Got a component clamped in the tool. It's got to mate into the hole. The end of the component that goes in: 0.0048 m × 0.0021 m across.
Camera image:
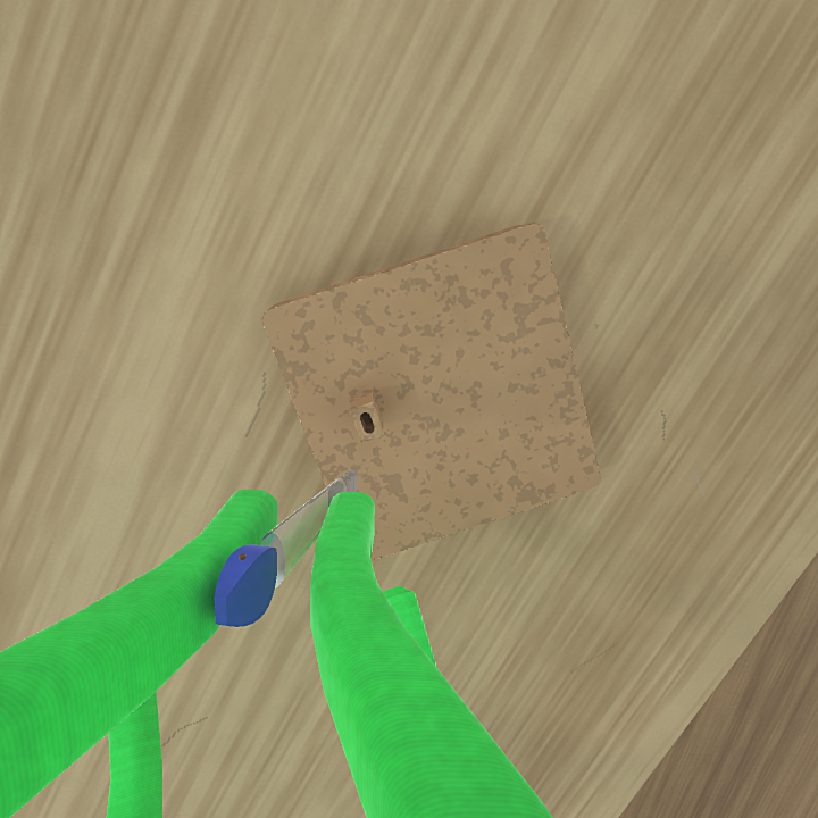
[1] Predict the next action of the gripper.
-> Tilt the component's rear end 18° right and 5° away from the camera, pivoting on its tip. Turn it 19° counterclockwise, as seen from its rear end. Shift the component 3.5 mm right and 6.1 mm toward the camera. Then slide it straight in.

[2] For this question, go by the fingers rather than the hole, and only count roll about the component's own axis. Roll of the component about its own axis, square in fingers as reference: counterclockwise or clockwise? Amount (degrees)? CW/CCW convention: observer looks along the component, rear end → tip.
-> 0°

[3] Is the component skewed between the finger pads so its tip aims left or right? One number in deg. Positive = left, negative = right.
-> -13

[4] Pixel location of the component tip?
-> [352, 481]

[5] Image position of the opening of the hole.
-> [367, 423]

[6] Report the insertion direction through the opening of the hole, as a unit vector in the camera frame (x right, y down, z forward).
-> [-0.09, -0.28, 0.96]

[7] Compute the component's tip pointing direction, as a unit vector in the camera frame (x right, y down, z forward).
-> [0.23, -0.20, 0.95]

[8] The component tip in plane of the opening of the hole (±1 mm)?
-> No

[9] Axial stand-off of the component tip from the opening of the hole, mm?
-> 18.1 mm

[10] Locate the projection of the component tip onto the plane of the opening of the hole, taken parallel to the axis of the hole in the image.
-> [352, 449]

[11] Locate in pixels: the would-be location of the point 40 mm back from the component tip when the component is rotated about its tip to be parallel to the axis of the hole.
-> [351, 604]
